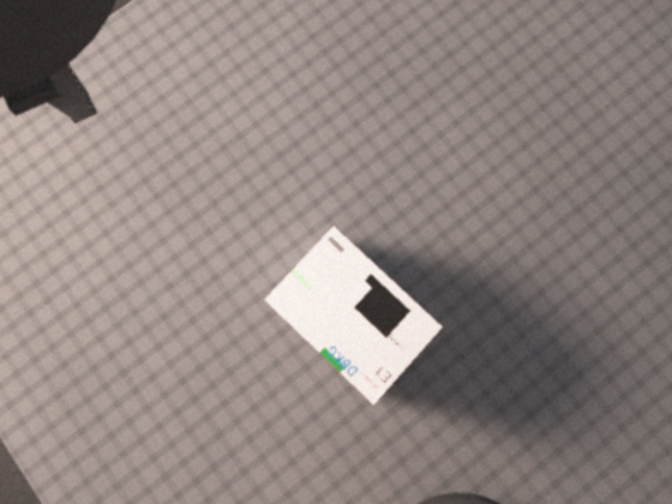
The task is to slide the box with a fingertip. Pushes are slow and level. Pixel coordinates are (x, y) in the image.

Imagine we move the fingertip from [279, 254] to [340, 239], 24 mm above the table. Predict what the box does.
It slides, and turns clockwise by about 25° (seen from above).
